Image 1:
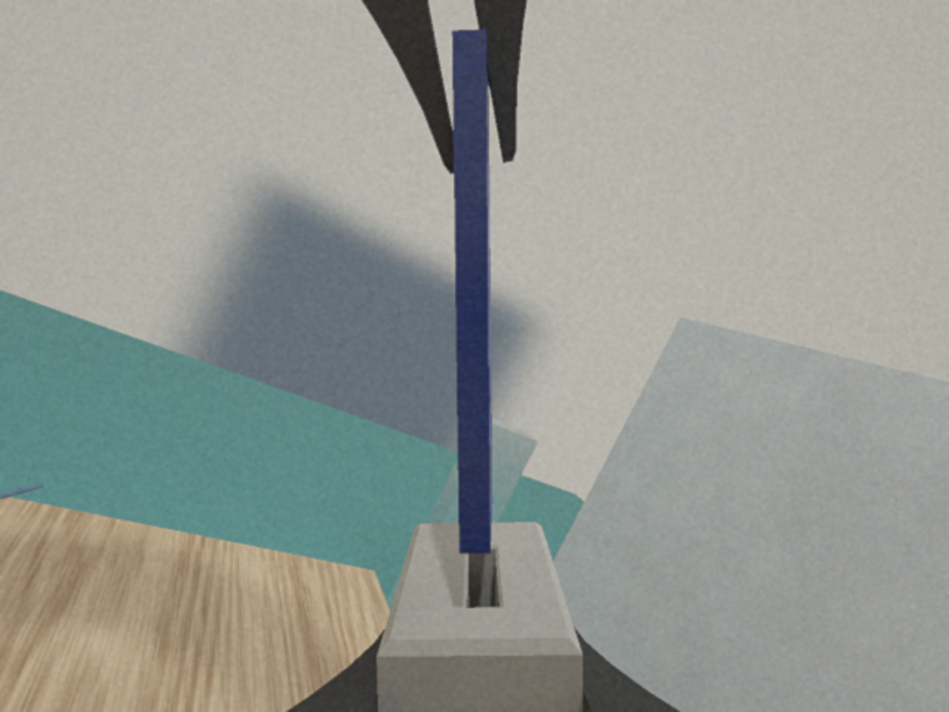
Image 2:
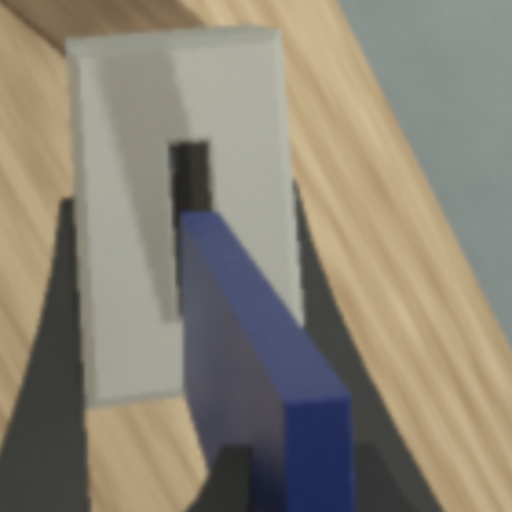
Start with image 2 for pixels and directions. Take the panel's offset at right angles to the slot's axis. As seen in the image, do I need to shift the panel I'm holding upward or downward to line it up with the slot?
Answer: upward

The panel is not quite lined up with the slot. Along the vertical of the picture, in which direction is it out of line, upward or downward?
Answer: Downward

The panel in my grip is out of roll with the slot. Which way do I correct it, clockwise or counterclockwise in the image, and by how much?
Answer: Counterclockwise, by 3°.

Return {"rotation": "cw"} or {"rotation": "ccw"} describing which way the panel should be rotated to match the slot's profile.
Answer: {"rotation": "ccw"}

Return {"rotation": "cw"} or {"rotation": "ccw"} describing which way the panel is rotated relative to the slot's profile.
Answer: {"rotation": "cw"}
